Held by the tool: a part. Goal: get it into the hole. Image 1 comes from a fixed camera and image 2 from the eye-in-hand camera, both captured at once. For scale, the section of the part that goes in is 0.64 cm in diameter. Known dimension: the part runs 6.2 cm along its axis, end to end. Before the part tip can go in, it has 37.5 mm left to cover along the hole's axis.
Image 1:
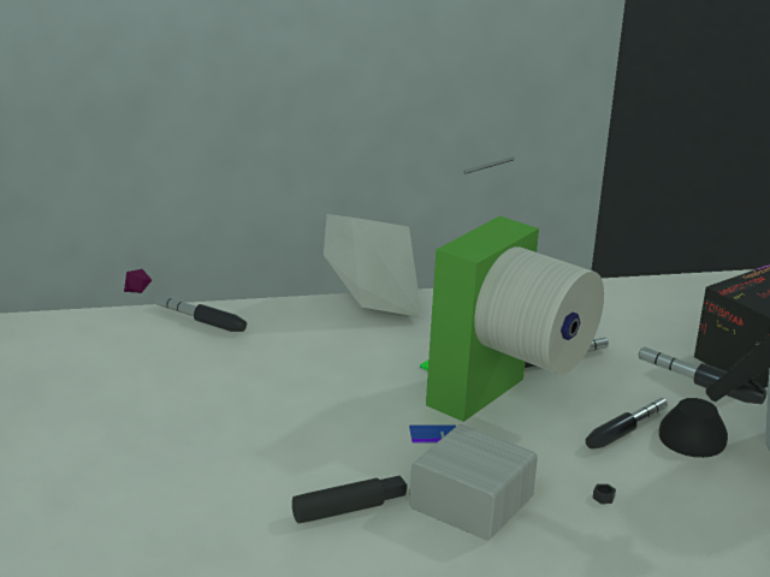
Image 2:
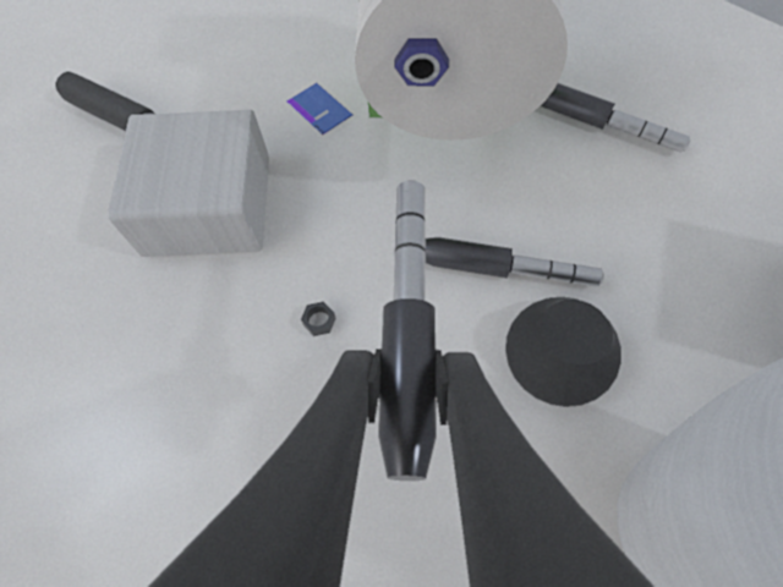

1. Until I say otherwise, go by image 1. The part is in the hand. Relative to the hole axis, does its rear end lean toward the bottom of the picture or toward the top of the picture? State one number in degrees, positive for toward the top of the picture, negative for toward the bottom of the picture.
0
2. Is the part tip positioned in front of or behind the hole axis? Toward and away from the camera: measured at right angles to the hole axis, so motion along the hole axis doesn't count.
in front
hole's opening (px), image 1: x=574, y=327
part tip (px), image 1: x=640, y=352
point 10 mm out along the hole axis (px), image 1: x=591, y=333
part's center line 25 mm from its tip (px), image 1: x=689, y=370
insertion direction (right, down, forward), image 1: [-0.79, -0.30, 0.53]
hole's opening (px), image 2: x=421, y=68
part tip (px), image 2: x=410, y=186
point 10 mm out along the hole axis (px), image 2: x=421, y=97
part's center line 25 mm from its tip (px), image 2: x=409, y=286
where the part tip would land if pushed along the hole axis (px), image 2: x=412, y=65
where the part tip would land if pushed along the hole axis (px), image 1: x=571, y=327
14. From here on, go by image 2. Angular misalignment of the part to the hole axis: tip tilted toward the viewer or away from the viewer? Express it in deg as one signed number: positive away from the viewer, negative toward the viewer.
0
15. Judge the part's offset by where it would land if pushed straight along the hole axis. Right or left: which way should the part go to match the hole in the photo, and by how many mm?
Right, 2 mm
